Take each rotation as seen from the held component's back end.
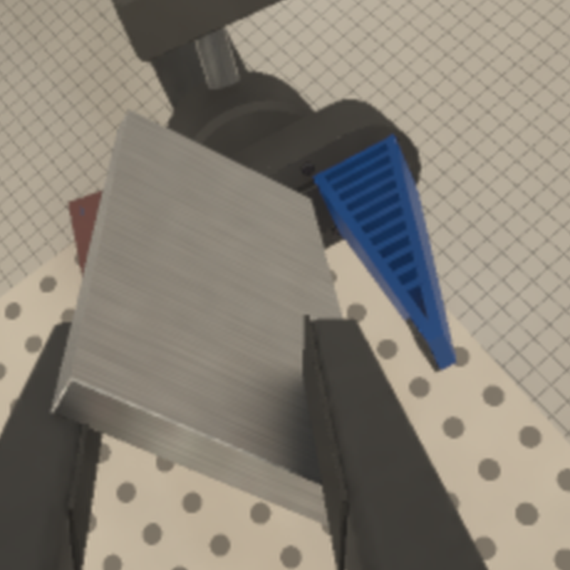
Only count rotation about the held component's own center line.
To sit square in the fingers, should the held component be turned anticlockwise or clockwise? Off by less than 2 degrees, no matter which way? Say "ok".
Anticlockwise

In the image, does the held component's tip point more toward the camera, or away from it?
Away

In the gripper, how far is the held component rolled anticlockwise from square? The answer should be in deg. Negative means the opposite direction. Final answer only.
-29
